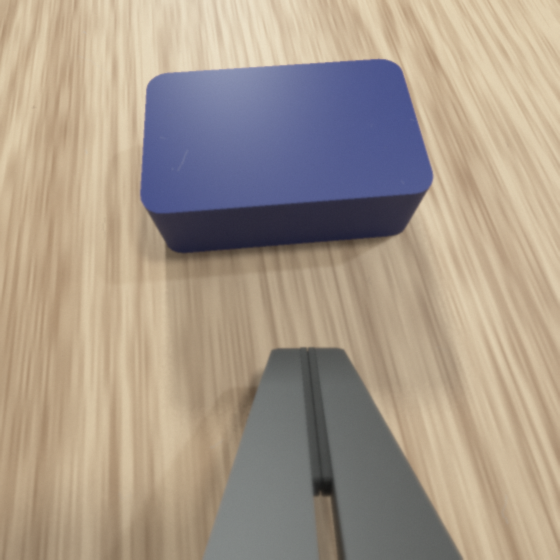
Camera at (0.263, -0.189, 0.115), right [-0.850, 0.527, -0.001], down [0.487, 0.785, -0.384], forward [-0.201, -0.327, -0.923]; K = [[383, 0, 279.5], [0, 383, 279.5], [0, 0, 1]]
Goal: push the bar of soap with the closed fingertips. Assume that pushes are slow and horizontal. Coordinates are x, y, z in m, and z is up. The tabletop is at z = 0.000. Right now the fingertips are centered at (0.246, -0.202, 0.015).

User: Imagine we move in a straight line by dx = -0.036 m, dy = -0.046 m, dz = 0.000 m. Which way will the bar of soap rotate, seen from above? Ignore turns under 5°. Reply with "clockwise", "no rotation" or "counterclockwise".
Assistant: counterclockwise

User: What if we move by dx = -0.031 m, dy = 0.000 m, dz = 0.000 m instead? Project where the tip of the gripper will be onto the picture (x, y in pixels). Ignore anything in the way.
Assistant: (401, 294)

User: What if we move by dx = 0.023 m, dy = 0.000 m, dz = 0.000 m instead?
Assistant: (230, 402)

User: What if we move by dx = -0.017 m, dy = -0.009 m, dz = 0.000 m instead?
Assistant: (341, 295)

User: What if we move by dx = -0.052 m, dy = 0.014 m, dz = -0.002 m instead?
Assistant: (487, 301)
